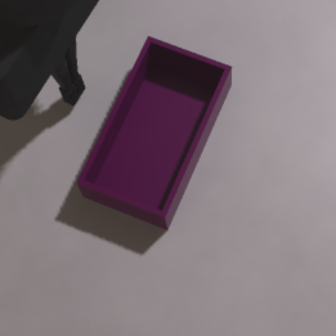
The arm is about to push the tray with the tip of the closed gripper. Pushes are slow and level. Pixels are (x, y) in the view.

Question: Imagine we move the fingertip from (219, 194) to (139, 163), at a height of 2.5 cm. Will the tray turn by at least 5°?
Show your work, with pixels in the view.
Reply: In the view, it goes mostly left.
The center of mass is at (158, 133). Projected to the push's height, it's at (157, 127).
The push's line passes below the center of mass.
Pushing left, below the center of mass, turns it clockwise.
Answer: Yes.
